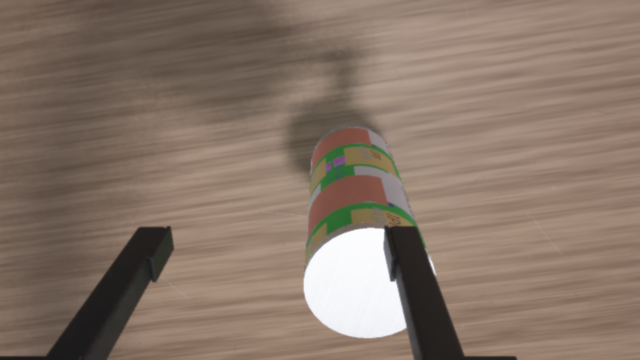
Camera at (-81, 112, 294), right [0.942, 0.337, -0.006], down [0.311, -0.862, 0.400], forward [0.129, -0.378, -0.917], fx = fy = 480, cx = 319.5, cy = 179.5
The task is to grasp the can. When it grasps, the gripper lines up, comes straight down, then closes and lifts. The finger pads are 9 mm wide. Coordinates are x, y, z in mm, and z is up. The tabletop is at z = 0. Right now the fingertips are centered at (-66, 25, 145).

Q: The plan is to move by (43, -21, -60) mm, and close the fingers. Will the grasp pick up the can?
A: Yes.

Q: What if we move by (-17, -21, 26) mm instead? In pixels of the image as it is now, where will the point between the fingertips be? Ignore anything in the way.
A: (199, 314)

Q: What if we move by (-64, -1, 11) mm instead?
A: (83, 197)
